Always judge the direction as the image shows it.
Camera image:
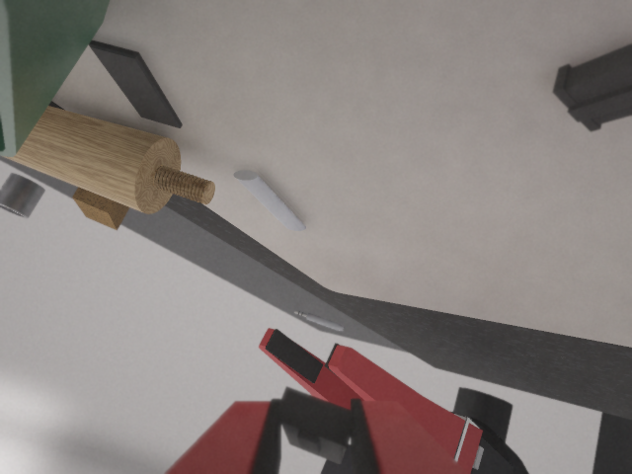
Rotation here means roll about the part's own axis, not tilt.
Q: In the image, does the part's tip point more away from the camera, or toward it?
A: away
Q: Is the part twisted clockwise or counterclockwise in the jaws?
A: clockwise
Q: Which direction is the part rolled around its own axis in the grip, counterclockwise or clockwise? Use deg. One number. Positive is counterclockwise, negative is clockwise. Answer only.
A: -20
